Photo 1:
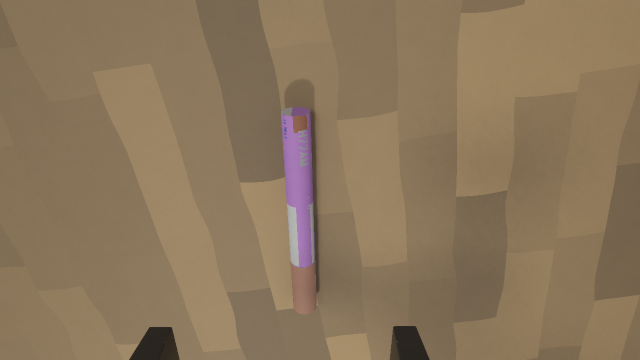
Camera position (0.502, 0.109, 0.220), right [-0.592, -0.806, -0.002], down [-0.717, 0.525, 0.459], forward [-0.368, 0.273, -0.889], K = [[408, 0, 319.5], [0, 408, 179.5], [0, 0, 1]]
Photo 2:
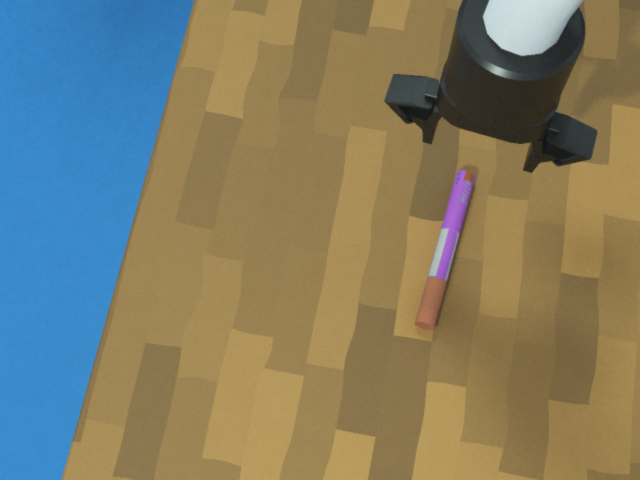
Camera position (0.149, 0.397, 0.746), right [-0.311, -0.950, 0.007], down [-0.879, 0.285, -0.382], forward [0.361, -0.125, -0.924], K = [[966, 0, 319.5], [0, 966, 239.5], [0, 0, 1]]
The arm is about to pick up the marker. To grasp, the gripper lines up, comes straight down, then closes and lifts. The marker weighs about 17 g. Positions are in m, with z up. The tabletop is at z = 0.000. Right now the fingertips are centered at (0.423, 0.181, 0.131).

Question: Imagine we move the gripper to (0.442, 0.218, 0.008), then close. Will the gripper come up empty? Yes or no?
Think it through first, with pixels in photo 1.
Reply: Open fingertips: (175, 183) and (289, 183)
Their height above the table: 0.008 m
Way in: a finger hits the marker at (299, 204).
Answer: Yes
